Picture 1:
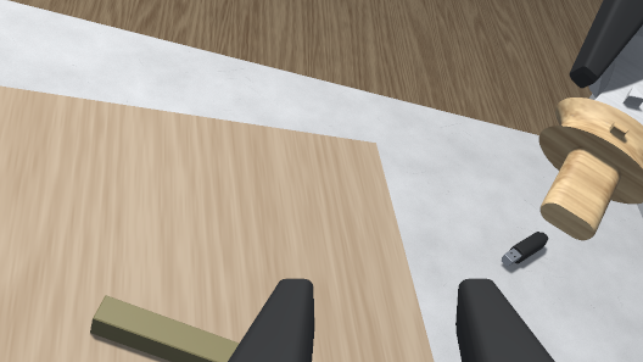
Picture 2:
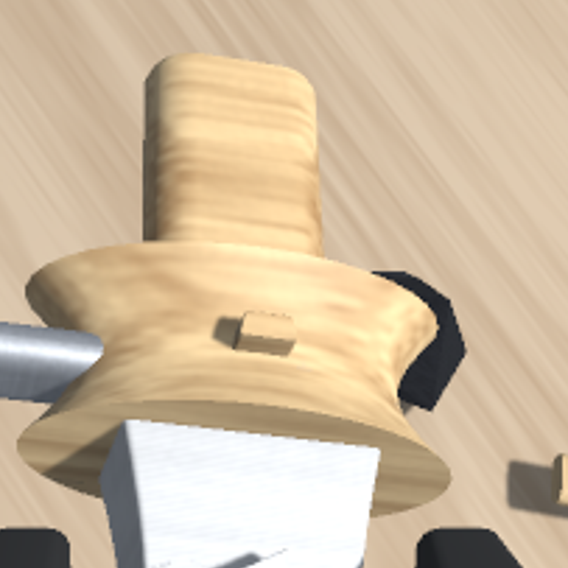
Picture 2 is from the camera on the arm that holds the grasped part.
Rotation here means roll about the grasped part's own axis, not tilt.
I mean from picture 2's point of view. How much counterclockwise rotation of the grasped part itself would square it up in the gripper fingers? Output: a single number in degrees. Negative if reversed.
+13
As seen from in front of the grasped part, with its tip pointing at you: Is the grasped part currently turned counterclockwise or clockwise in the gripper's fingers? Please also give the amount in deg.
counterclockwise, 13 degrees
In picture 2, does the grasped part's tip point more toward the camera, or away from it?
away
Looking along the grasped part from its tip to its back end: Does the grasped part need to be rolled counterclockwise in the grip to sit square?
no
